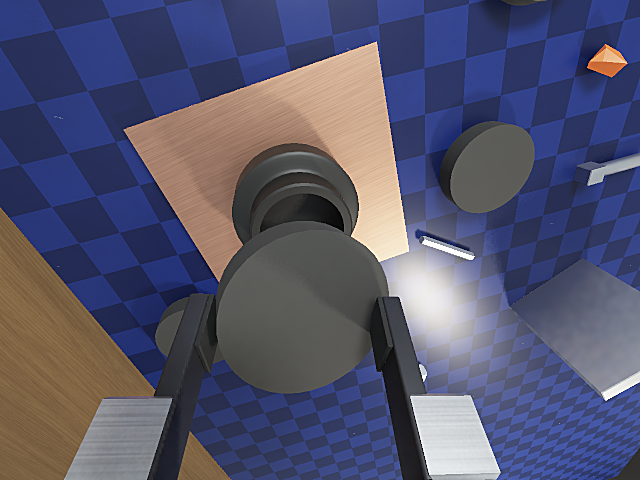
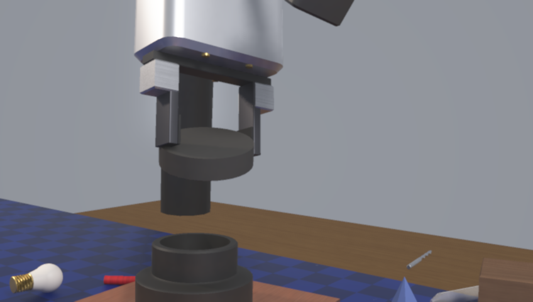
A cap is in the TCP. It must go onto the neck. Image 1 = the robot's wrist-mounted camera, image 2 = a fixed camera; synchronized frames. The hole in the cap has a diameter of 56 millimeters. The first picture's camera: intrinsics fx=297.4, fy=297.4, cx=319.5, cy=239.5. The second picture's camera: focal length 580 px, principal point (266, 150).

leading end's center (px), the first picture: (299, 298)
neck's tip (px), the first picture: (302, 233)
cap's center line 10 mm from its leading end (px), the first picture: (307, 310)
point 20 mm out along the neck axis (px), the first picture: (308, 253)
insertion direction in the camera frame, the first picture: [-0.18, -0.49, 0.85]
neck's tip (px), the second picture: (195, 241)
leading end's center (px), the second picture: (206, 162)
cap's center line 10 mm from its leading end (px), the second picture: (206, 148)
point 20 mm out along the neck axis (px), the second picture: (195, 210)
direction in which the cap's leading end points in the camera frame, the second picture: [-0.05, 0.94, 0.34]
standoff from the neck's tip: 50 mm
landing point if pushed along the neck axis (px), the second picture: (205, 239)
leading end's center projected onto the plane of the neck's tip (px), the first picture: (287, 235)

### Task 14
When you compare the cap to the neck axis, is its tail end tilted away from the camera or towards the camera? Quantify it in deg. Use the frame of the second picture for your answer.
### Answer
towards, 16 degrees

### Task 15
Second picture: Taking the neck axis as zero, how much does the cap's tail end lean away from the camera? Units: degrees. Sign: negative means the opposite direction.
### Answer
-16

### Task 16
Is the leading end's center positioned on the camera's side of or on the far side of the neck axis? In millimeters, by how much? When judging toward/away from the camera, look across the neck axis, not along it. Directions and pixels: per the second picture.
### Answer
far side, 5 mm
